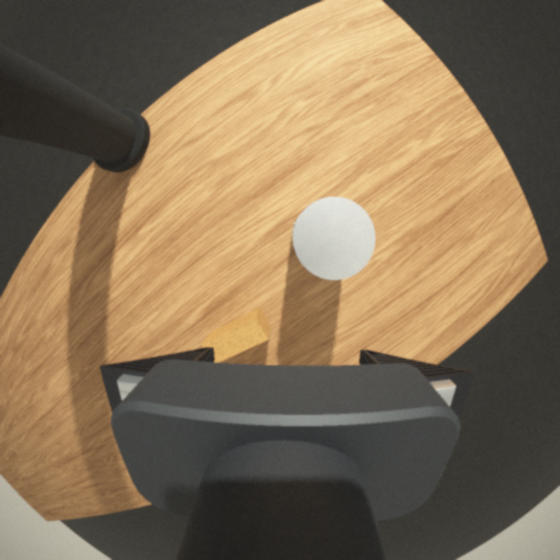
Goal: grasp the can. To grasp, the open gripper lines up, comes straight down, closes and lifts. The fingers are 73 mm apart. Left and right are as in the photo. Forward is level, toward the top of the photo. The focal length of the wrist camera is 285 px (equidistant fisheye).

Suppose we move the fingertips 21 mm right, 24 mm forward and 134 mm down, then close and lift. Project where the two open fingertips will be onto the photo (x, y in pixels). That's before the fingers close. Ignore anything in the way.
(271, 268) and (349, 269)

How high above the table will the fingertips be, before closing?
82 mm

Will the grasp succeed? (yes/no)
no
